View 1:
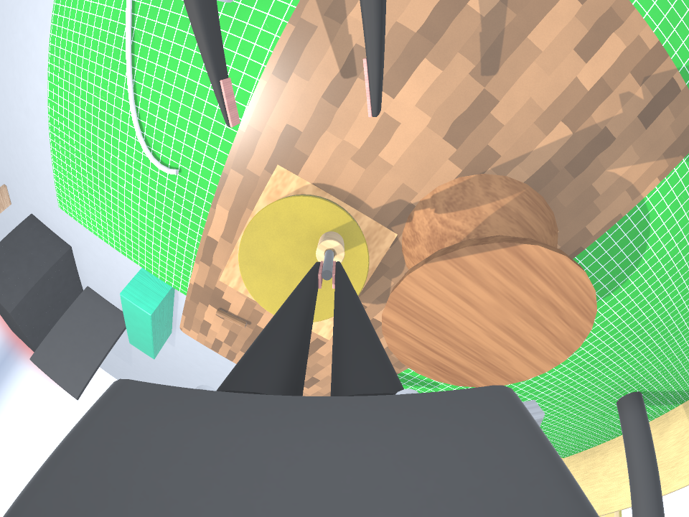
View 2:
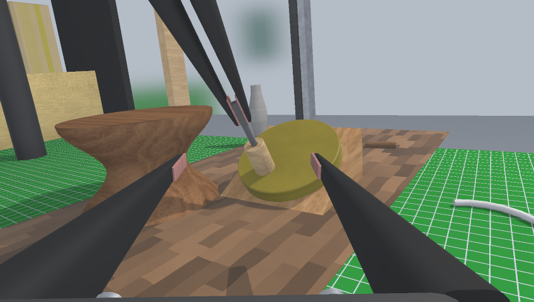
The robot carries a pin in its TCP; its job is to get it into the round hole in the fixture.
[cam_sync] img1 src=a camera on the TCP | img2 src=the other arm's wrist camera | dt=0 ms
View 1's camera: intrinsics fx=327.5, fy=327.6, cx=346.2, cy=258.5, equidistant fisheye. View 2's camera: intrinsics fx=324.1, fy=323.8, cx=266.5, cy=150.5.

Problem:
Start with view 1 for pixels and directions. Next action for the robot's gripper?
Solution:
It's lined up and straight, so guide it straight in.
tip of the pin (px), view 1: x=329, y=253
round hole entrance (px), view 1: x=330, y=254
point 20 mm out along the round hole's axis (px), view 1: x=329, y=263
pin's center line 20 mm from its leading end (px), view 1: x=328, y=263
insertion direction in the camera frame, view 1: [-0.02, -0.26, 0.96]
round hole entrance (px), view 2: x=253, y=144
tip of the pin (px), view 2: x=254, y=144
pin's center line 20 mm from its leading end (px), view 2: x=244, y=124
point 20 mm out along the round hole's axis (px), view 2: x=244, y=124
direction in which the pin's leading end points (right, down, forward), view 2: [0.34, 0.73, 0.59]
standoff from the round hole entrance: 0 mm
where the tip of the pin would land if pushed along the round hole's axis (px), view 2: x=254, y=144
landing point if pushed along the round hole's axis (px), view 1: x=329, y=253
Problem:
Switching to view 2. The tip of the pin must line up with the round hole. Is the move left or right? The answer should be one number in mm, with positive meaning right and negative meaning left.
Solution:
0
